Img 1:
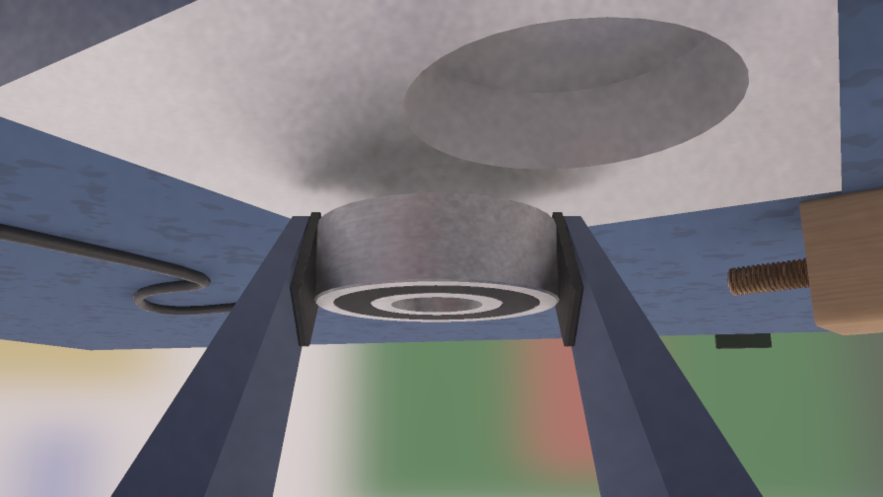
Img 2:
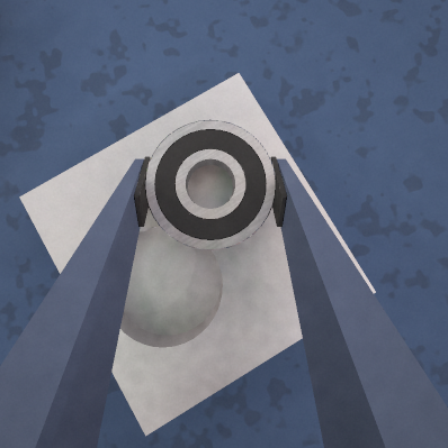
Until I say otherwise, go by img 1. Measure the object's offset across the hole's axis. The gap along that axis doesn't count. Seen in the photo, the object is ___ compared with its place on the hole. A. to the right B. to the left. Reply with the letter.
B
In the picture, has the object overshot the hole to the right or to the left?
It has overshot to the left.
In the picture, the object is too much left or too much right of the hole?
Too much left
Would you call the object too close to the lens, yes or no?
No
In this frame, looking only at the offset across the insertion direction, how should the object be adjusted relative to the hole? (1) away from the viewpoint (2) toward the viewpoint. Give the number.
2
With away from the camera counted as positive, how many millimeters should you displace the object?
-30.2 mm
